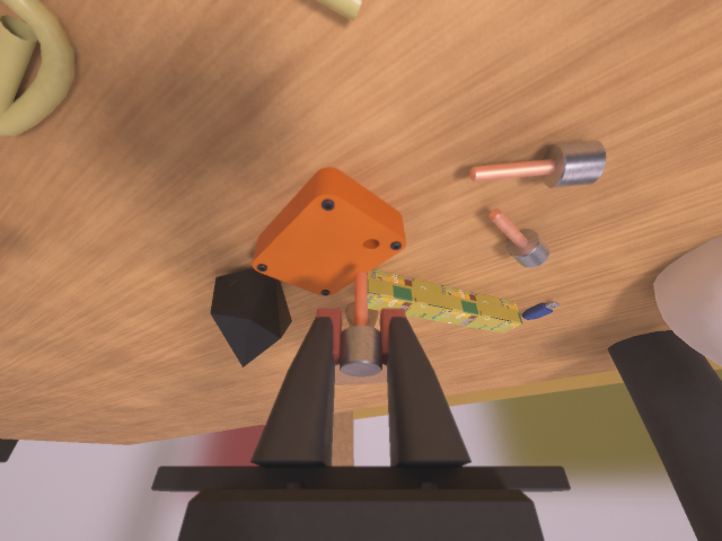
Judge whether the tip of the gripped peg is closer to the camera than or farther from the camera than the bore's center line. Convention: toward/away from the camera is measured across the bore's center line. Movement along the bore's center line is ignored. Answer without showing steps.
farther

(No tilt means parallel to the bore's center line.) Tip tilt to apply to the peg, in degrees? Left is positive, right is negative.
+2°

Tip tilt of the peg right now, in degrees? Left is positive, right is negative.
-2°

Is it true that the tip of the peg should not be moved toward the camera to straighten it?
No
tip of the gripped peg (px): (360, 273)
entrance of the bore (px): (371, 244)
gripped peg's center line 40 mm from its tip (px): (360, 356)
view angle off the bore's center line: 50°
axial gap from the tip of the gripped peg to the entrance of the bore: 10.0 mm
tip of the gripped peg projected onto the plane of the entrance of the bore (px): (360, 256)
